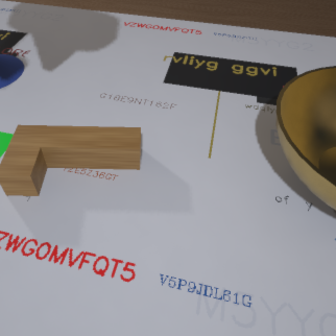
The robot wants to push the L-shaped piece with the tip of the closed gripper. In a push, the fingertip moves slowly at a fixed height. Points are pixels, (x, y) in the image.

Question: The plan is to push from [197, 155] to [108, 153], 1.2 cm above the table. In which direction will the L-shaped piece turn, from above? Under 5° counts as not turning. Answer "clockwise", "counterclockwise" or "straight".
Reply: straight
